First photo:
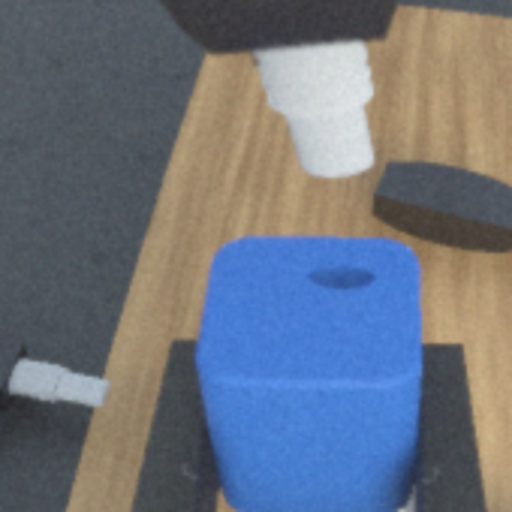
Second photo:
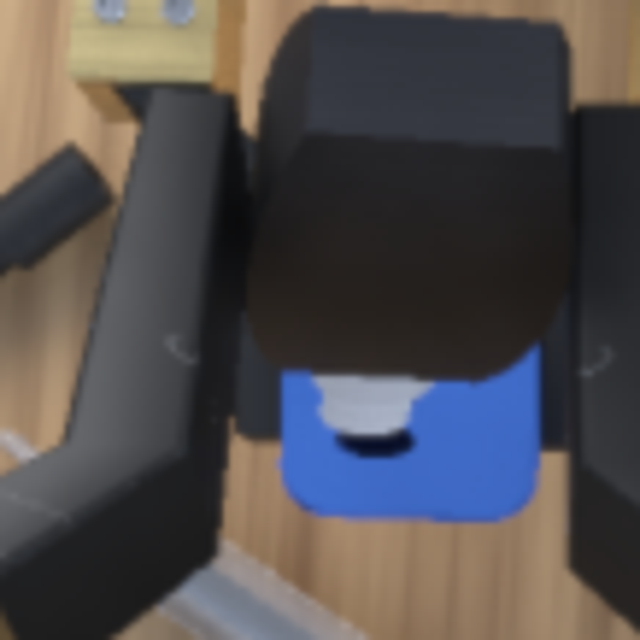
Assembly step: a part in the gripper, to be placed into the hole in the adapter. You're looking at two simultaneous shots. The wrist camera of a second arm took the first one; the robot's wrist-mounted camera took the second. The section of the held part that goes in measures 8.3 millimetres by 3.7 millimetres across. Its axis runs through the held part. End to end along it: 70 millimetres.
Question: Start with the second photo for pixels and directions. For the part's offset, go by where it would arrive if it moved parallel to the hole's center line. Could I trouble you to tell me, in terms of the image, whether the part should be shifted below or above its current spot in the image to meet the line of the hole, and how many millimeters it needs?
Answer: Below, 1.9 mm

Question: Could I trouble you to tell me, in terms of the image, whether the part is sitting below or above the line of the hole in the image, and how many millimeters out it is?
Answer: Above, 1.9 mm

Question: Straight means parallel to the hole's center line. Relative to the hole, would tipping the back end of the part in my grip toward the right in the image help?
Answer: No

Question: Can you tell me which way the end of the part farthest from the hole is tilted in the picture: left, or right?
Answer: Right

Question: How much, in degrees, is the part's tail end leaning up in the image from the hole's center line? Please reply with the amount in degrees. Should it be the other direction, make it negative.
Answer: 16

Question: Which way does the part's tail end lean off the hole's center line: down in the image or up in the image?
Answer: Up

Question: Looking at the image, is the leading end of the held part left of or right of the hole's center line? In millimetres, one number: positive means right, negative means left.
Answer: 0.2

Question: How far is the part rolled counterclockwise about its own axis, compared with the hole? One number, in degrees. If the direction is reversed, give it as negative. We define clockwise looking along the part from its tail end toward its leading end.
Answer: 0
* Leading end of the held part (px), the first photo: (337, 164)
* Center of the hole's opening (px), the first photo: (341, 277)
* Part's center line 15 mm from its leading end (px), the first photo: (316, 79)
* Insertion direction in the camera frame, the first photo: [-0.03, 0.69, 0.72]
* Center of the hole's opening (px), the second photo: (375, 440)
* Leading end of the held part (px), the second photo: (363, 417)
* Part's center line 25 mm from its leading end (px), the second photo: (382, 326)
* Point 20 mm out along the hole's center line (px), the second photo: (361, 437)
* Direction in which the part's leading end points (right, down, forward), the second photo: [-0.18, 0.49, 0.86]
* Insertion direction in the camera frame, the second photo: [-0.05, 0.22, 0.97]
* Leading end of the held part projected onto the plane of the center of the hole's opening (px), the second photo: (377, 422)
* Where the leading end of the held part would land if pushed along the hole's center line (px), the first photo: (339, 288)

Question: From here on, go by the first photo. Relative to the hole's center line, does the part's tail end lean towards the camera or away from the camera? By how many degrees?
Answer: 16° towards
